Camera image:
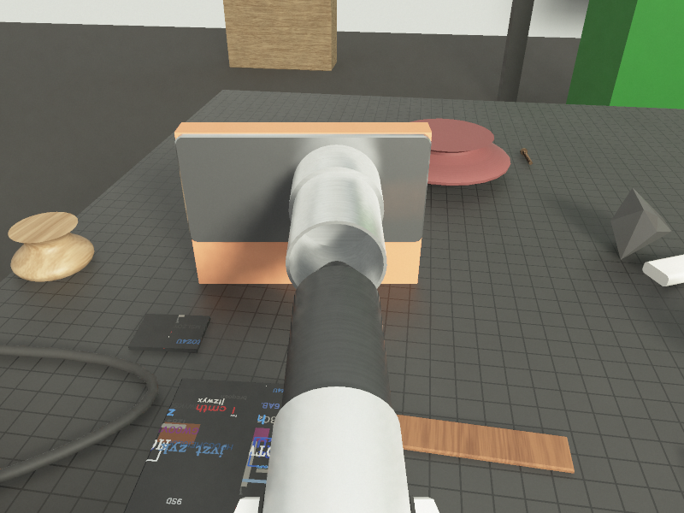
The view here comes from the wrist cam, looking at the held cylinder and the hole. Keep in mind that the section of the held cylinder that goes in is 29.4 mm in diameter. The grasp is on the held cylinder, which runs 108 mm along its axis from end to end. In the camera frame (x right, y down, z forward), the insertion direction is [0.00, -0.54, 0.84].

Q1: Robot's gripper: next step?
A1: It's lined up and straight, so slide it straight in.
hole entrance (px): [336, 265]
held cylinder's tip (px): [336, 274]
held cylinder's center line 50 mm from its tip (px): [336, 371]
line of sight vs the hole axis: 33 degrees
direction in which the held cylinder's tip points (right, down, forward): [0.00, -0.54, 0.84]
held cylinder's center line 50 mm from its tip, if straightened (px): [336, 371]
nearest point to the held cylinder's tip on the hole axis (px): [336, 270]
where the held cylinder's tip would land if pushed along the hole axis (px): [336, 268]
